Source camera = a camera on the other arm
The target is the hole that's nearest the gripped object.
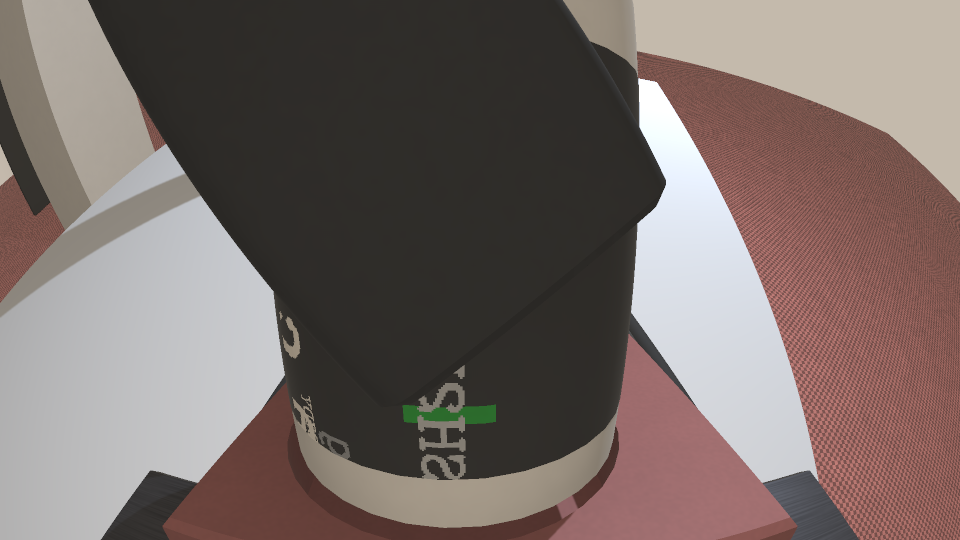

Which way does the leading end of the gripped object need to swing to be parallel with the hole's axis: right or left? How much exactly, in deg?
0 deg

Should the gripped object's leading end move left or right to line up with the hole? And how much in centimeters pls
0.05 cm left

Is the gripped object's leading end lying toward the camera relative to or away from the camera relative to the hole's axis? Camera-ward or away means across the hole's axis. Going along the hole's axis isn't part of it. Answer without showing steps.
toward
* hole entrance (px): [452, 422]
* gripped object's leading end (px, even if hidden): [455, 427]
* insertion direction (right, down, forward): [0.00, 0.98, 0.21]
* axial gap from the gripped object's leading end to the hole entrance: 0.03 cm
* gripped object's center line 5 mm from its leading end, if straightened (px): [454, 395]
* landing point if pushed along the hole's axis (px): [455, 429]
